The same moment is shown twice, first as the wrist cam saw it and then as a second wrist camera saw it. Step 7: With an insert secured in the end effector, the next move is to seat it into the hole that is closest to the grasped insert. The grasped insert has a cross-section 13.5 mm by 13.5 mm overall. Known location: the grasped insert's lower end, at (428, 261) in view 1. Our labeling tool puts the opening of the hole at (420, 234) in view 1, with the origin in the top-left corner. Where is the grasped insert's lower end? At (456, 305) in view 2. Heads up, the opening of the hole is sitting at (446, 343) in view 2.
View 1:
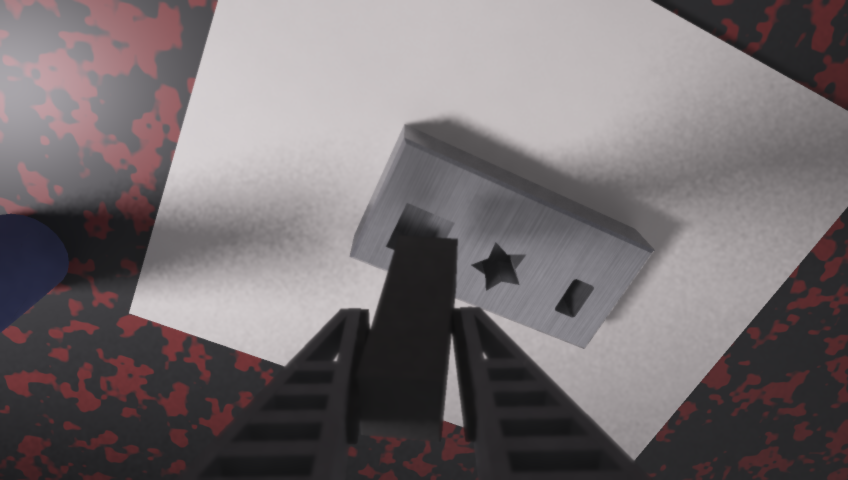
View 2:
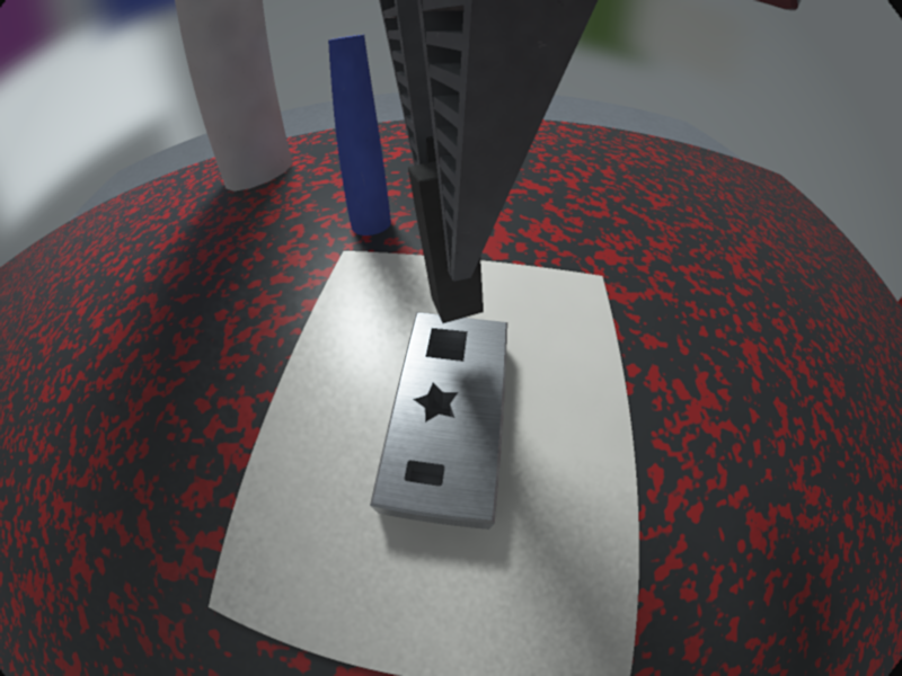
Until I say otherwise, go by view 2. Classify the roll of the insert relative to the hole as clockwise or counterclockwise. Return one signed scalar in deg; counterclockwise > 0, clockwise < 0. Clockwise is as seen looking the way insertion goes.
+25
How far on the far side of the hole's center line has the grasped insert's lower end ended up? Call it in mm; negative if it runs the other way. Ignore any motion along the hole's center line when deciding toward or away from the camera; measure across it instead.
-0.5
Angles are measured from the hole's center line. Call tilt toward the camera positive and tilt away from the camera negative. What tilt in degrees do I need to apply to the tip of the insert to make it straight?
-6°
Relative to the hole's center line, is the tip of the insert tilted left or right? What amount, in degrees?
Right, 7 degrees
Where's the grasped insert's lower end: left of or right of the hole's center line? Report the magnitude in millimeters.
Right, 3.2 mm
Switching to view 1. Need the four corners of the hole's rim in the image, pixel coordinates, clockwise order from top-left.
(406, 202), (454, 223), (432, 265), (385, 246)
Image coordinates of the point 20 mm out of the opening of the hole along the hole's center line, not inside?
(421, 269)
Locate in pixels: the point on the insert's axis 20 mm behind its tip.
(418, 313)
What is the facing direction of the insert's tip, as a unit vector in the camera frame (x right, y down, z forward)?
[0.11, -0.49, 0.87]
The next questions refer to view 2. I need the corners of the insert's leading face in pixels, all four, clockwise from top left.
(431, 299), (469, 288), (483, 313), (442, 324)
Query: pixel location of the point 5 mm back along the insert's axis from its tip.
(455, 293)
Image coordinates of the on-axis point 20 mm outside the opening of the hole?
(446, 307)
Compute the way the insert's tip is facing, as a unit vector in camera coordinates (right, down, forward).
[0.11, 0.69, 0.72]
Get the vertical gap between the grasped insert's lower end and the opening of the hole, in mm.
21.3 mm
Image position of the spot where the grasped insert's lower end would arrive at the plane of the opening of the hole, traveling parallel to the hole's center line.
(455, 345)
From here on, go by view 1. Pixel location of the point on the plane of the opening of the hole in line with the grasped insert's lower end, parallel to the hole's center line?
(425, 225)
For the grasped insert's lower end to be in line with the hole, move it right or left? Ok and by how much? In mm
Left, 1.7 mm
